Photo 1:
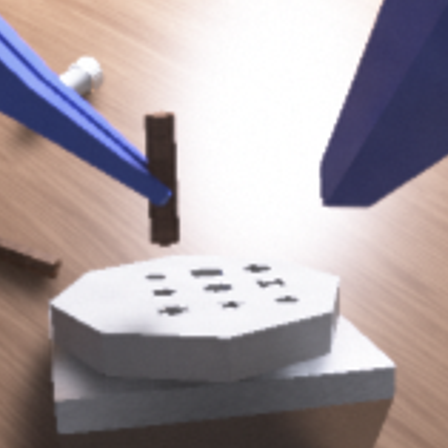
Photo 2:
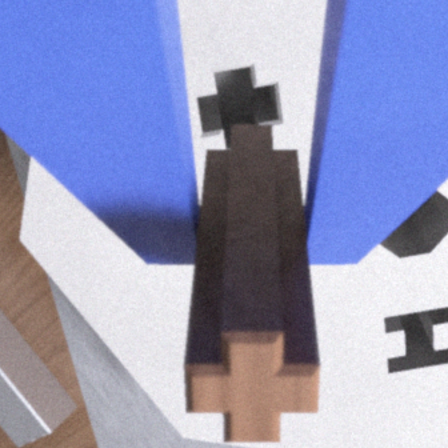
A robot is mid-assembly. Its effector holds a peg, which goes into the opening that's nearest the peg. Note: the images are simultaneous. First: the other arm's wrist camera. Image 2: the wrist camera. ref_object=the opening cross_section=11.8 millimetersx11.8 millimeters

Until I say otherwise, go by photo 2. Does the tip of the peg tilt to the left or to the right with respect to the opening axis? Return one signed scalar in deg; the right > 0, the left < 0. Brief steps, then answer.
Tip at (251, 166)
30 mm back along its center line: (251, 281)
If it were straight, that would be at (278, 278)
The difference has a component of 26.9 px to the left
At about 10.05 px/mm, that's 26.9 / 10.05 = 2.7 mm
Its tail end leans asin(2.7 / 30) = 5° that way, so its tip points to the right
Final answer: 5
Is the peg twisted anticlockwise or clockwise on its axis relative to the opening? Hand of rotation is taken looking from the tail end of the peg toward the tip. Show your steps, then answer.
Across its tip, its midline runs from (212, 166) to (291, 166)
Matched to the opening, that would run from (213, 171) to (290, 161)
So it's rolled about 8° clockwise
Final answer: Clockwise
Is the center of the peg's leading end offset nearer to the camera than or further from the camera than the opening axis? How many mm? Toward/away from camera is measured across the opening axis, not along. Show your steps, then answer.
Photo 2: tip at (251, 166), opening at (238, 109)
Photo 1: tip at (165, 242), opening at (173, 310)
Let g be the gap along the axis, d the offset away from photo 2's camera, and s the offset to the right in photo 2
s ≈ 0.0 mm
In photo 2 it looks 7.0 mm out along the axis: 0.32 g + 0.95 d = 7.0
In photo 1 it looks 25.8 mm out along the axis: 0.95 g + 0.07 d + 0.29 s = 25.8
Solving: g = 27.3 mm, d = -1.8 mm
Final answer: Nearer, 1.8 mm
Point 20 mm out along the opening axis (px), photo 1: (170, 260)
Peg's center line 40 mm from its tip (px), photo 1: (160, 139)
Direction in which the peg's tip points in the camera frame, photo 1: [0.05, 0.92, 0.39]
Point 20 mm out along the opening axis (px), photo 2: (249, 158)
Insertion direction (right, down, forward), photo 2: [-0.09, -0.56, 0.83]
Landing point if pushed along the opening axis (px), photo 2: (235, 98)
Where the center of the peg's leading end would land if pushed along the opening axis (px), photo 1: (168, 310)
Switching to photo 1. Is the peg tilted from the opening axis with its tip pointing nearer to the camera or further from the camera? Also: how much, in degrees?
Further, 5°
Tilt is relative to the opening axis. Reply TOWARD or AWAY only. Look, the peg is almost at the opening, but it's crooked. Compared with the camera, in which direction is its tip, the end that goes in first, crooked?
AWAY
